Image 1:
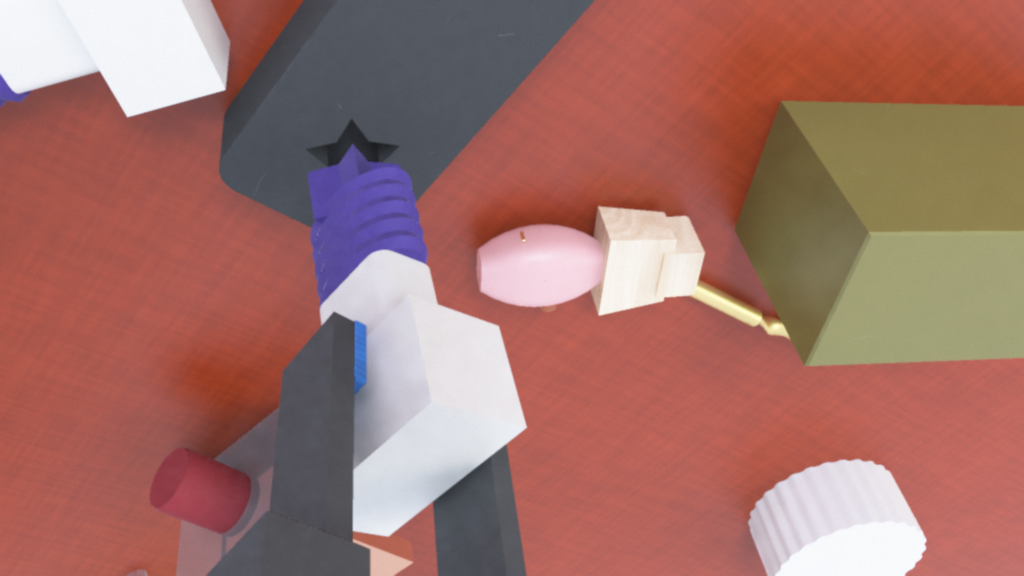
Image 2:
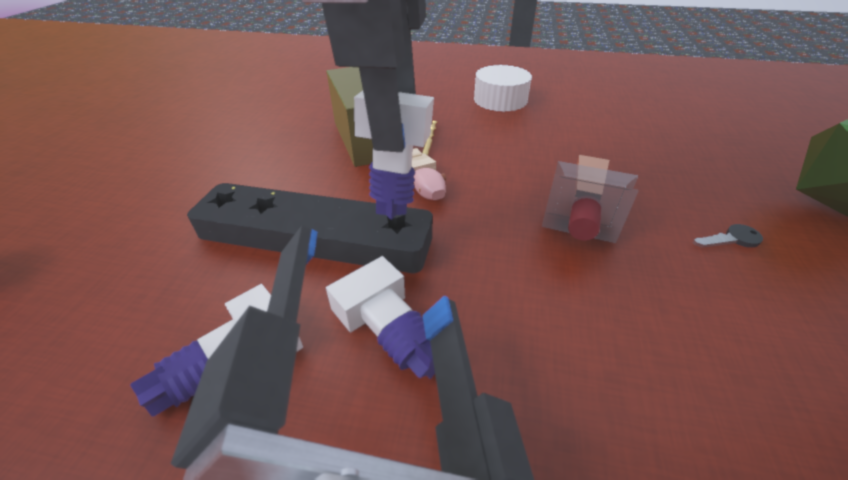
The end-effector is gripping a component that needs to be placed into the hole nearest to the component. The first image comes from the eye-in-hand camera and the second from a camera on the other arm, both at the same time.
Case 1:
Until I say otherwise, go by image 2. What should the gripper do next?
Tilt the component's back end 6° to the left and 6° nearer to the camera, pivoting on its tip. Shift the component 3 mm to the right and 1 mm further from the camera. Then slide it straight in.
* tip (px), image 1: (354, 178)
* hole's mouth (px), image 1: (353, 159)
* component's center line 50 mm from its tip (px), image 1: (390, 381)
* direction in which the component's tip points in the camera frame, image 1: [-0.22, -0.76, 0.61]
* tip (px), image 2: (390, 211)
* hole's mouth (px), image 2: (396, 223)
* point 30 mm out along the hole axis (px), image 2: (393, 183)
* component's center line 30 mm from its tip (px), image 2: (392, 166)
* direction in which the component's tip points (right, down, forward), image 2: [-0.08, 0.81, 0.58]
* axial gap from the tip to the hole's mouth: 11 mm
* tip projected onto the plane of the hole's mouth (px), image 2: (392, 225)
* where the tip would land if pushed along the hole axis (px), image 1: (351, 147)
